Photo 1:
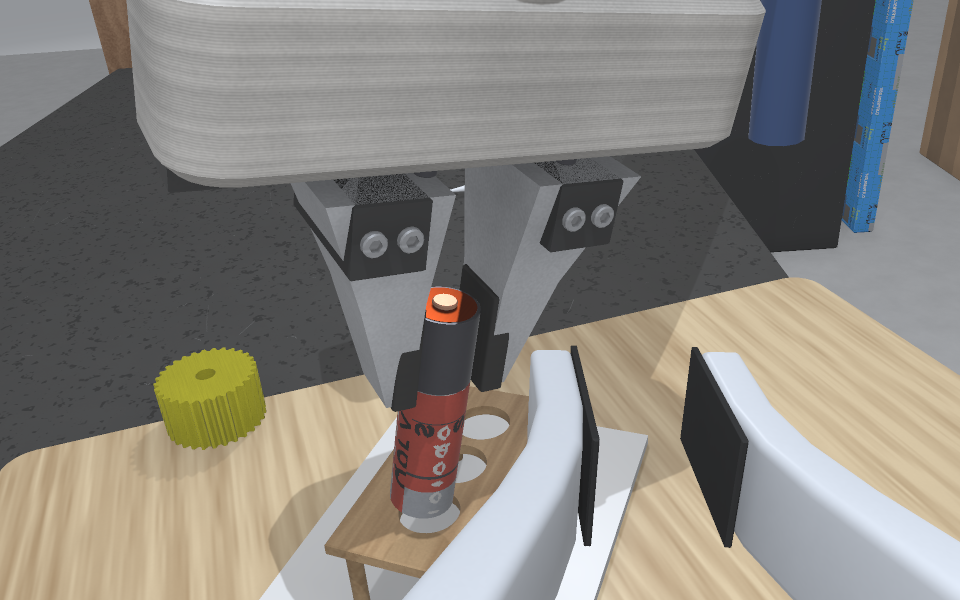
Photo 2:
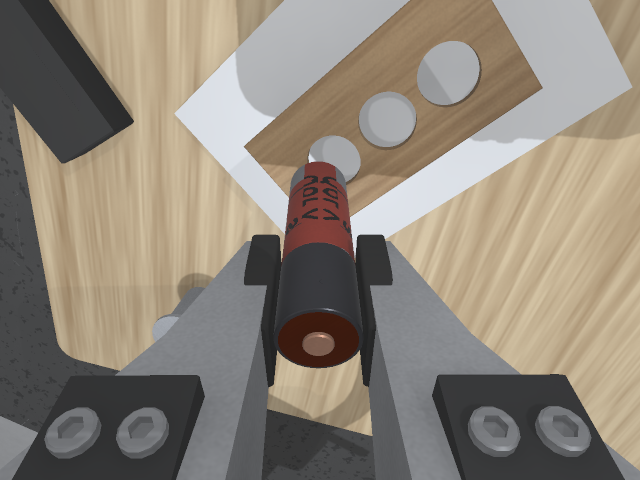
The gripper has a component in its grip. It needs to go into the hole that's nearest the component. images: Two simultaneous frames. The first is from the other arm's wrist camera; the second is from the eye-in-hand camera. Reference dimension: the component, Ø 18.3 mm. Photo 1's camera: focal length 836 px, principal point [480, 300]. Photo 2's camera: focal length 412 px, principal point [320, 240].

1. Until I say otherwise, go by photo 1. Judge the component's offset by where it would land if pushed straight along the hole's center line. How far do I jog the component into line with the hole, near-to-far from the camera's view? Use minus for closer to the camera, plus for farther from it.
+5.6 mm

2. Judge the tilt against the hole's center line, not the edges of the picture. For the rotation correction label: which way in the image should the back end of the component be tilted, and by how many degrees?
Left, 11°

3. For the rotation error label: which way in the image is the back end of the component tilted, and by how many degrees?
Right, 11°

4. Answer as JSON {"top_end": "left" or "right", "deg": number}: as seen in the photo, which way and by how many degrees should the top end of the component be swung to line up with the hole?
{"top_end": "left", "deg": 11}

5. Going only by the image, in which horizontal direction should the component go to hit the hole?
Rightward

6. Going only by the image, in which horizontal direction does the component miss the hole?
Leftward

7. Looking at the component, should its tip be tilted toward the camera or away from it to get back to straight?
toward
